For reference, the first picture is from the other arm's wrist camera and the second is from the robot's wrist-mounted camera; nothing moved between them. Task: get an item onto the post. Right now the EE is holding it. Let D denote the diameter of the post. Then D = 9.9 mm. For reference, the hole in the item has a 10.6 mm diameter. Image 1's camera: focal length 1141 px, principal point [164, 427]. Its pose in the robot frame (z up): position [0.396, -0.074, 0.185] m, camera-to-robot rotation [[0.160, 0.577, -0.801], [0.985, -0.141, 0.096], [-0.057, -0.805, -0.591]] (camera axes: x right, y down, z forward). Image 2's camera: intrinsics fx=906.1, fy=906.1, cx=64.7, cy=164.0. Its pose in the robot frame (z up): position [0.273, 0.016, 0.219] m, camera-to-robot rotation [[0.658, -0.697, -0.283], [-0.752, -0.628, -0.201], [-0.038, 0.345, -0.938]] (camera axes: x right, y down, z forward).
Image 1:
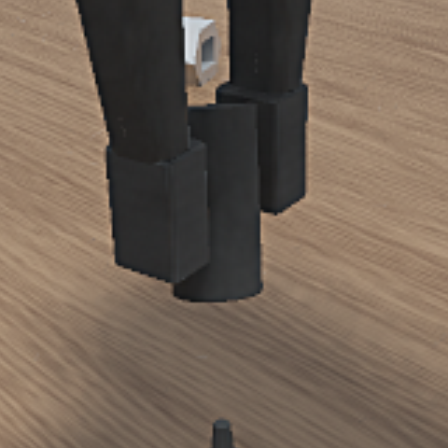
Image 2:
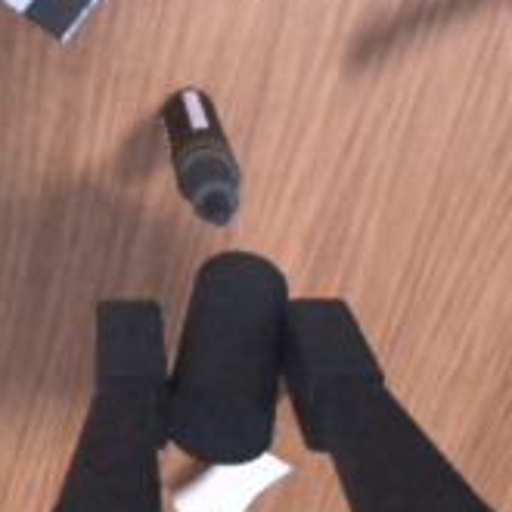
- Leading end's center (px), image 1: [217, 293]
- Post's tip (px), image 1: [221, 423]
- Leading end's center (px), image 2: [240, 287]
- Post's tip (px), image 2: [221, 219]
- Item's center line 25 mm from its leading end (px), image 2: [220, 404]
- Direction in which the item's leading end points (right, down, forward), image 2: [0.27, -0.51, 0.81]
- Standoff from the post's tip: 26.0 mm
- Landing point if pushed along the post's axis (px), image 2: [220, 219]
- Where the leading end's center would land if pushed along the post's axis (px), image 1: [222, 423]

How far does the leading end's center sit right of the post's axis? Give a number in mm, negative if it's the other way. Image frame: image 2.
-0.1

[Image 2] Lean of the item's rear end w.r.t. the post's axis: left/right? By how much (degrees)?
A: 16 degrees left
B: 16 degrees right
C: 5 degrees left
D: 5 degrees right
A

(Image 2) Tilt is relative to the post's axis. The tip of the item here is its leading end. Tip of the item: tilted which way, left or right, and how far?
16° to the right

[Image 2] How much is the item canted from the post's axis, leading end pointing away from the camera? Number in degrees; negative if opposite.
-7

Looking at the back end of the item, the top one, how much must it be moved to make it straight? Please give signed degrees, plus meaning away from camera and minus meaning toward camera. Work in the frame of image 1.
-18°

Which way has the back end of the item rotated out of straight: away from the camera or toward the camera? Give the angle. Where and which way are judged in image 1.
Away from the camera, 18°
